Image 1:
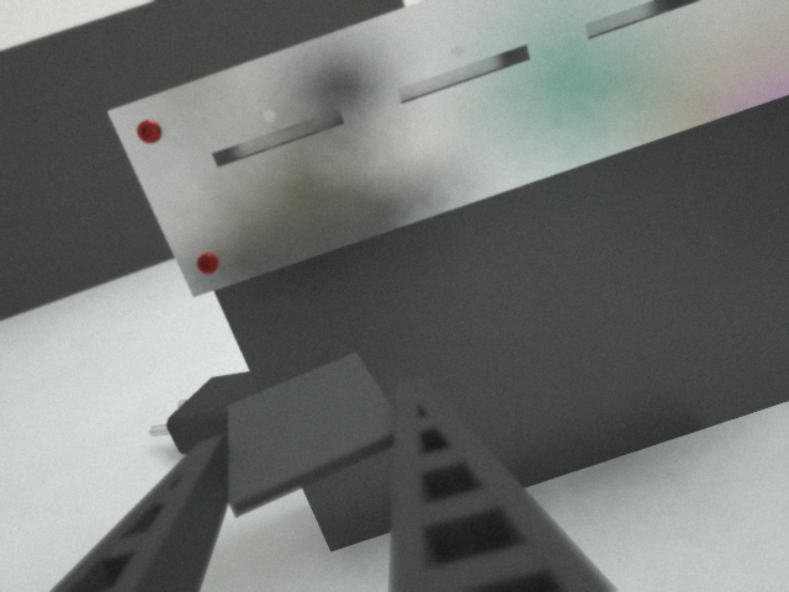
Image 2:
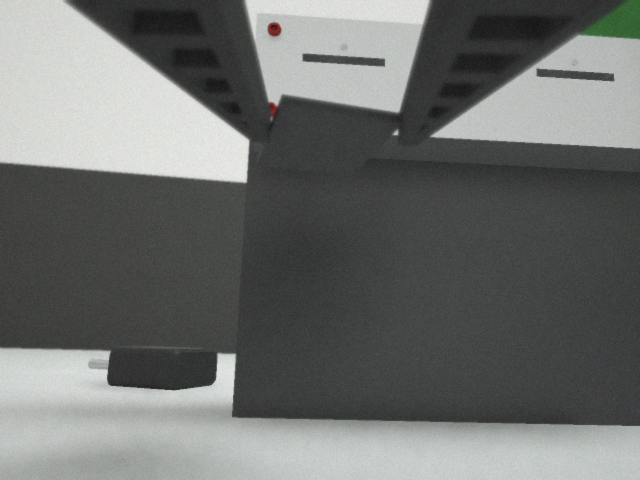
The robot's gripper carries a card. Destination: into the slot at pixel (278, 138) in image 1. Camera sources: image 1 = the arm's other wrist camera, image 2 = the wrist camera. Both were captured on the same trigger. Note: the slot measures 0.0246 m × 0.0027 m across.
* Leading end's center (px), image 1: (295, 382)
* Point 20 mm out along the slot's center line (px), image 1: (264, 147)
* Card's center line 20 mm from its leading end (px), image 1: (309, 431)
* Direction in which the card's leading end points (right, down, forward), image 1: [-0.26, -0.22, 0.94]
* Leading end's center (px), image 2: (305, 166)
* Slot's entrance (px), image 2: (343, 60)
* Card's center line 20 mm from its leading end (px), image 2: (327, 134)
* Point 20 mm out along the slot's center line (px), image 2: (352, 17)
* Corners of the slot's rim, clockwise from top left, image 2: (302, 53), (384, 58), (384, 66), (302, 61)
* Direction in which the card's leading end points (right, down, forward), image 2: [-0.26, 0.20, 0.94]
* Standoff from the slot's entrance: 16 mm
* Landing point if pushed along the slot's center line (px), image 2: (303, 186)
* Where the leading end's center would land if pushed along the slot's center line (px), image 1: (301, 347)
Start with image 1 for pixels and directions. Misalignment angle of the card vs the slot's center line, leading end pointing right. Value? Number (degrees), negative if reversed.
-10
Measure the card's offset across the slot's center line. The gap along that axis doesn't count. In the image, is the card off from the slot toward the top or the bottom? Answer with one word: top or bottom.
bottom
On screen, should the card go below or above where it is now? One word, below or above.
above
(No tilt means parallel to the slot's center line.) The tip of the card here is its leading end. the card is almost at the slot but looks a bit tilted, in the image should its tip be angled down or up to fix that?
its tip should be angled up.
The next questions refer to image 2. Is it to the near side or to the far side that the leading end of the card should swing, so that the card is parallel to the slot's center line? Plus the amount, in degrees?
2° to the far side
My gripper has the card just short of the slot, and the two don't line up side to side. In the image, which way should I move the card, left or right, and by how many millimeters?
Right, 5 mm
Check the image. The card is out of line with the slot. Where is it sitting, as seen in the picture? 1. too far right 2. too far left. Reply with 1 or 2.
2
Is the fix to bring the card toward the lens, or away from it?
Away from the lens, 41 mm.
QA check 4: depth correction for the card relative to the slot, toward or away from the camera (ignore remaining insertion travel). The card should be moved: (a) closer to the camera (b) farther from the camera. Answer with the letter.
b
